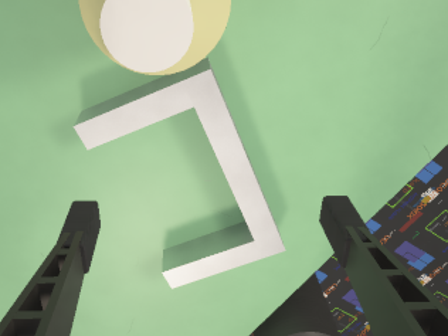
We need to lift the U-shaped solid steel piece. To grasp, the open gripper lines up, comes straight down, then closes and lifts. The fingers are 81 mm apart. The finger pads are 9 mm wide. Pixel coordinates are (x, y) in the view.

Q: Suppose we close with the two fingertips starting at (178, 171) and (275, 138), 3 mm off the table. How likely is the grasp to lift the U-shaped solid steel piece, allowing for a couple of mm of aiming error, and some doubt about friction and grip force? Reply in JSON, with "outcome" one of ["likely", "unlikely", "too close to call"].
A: {"outcome": "too close to call"}
